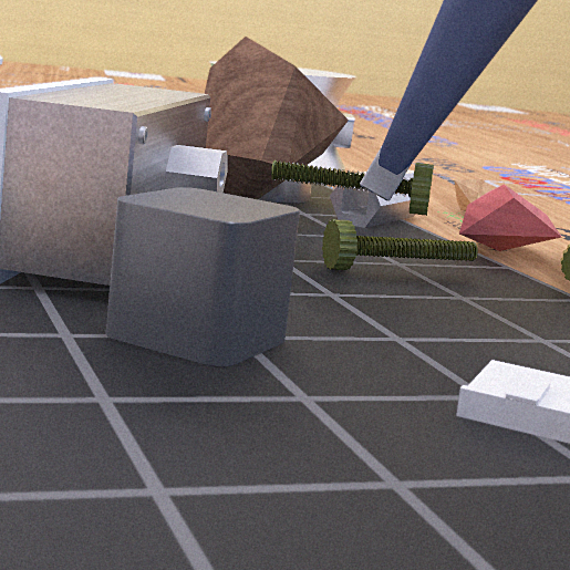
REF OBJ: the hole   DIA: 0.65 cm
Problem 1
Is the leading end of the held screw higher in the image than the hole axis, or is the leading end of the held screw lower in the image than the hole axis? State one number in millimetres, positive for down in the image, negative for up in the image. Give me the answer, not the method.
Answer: -3.1
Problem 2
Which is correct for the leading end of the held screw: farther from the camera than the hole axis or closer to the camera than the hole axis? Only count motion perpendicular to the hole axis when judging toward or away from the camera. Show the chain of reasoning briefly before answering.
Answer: Tip at (272, 169), hole at (222, 174)
Gap along the axis ≈ 8.2 mm
Pushed straight in, it lands at (244, 166)
Its miss has a component of 21.3 px farther from the camera
Scale that way ≈ 0.62 px/mm
Offset = 21.3 / 0.62 = 34.4 mm
Final answer: farther
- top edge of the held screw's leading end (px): (274, 160)
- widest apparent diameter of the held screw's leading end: 20 px
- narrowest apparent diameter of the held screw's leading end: 3 px
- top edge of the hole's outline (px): (223, 162)
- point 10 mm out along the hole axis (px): (259, 179)
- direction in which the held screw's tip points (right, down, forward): [-0.97, -0.13, 0.21]
